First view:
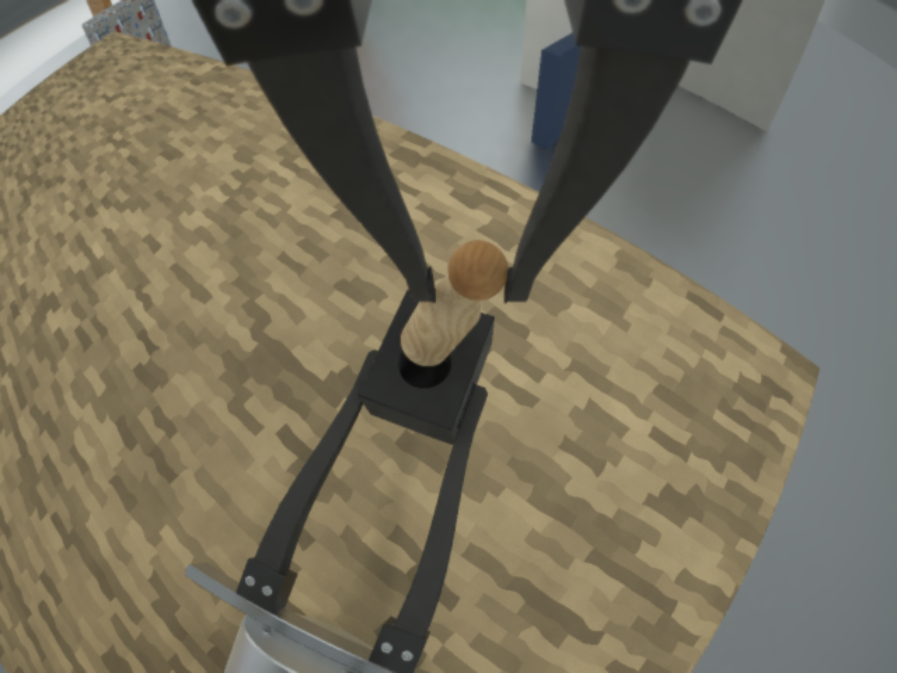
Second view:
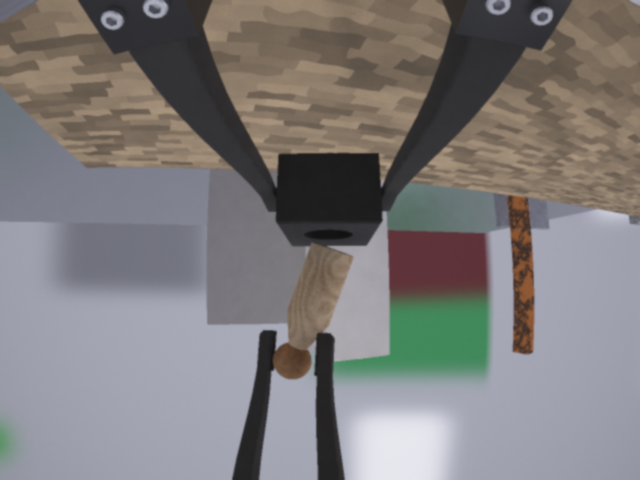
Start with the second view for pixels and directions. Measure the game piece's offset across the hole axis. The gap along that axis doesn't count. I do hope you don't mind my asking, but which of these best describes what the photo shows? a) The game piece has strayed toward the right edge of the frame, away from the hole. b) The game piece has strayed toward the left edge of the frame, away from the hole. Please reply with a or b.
a
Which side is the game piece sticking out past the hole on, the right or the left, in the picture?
right
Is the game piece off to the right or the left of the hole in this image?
The right
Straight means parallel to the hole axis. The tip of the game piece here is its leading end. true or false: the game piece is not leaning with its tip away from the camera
true
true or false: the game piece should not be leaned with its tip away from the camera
false
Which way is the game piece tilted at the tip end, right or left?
Right
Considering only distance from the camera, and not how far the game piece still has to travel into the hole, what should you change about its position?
Move it closer to the camera
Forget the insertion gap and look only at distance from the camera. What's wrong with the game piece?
Too far from the camera.
